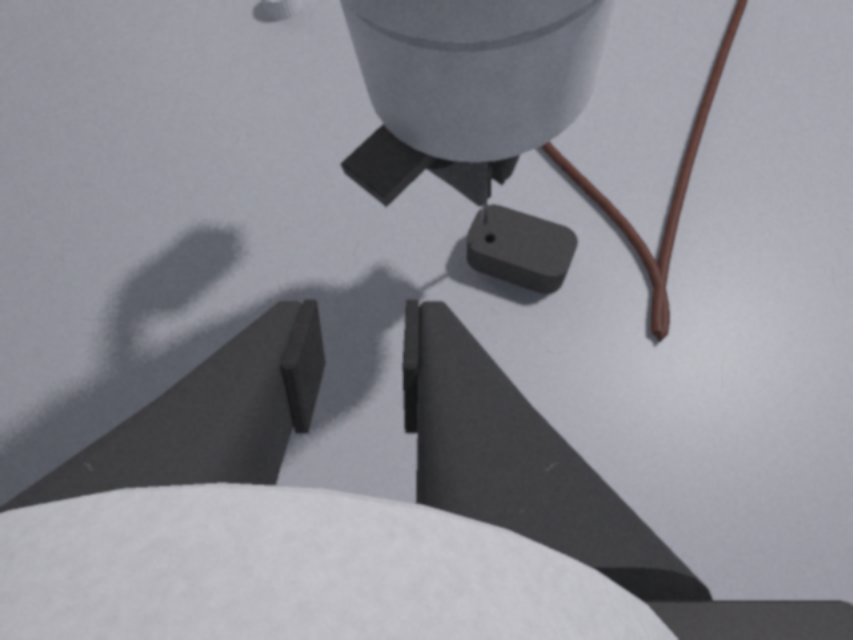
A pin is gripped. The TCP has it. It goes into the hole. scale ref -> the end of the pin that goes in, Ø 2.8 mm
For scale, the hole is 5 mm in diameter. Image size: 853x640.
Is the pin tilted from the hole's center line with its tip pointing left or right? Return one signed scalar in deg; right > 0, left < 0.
3
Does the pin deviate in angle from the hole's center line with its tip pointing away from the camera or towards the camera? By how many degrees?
Away, 5°
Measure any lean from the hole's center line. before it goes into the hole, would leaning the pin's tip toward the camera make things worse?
no
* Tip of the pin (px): [485, 225]
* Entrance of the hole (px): [489, 238]
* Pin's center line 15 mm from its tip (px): [484, 208]
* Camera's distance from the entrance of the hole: 25.5 cm
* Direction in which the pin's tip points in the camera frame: [0.12, 0.32, 0.94]
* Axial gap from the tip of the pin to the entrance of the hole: 10 mm
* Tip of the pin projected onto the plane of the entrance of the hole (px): [484, 237]
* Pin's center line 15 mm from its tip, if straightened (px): [486, 206]
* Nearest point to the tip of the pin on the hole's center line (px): [490, 226]
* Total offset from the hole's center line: 3 mm
